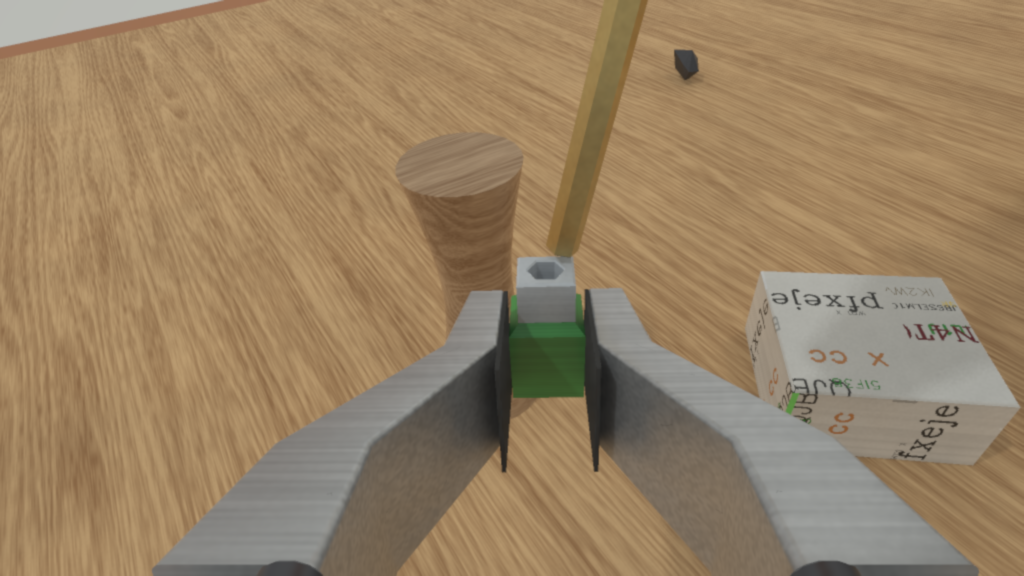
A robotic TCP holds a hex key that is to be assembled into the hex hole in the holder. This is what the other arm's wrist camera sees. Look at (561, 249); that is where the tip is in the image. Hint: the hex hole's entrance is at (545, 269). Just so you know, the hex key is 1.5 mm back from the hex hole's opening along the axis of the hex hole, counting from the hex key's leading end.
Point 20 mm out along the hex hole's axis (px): (542, 145)
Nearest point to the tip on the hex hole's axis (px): (545, 261)
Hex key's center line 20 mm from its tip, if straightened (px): (561, 125)
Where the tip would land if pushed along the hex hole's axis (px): (561, 257)
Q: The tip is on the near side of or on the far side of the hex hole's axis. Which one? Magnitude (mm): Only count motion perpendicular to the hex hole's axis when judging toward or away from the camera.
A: Far side, 3.3 mm
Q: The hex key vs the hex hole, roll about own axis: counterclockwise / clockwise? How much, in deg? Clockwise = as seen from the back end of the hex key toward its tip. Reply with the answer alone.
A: Counterclockwise, 1 deg
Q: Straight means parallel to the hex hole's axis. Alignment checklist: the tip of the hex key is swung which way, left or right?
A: left
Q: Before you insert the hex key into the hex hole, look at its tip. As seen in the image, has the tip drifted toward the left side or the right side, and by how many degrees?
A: The left side, 12 degrees
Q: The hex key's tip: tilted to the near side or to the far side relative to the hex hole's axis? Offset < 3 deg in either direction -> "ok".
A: ok
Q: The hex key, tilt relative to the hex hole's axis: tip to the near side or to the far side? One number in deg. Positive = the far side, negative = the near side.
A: 0
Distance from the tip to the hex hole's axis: 4.1 mm
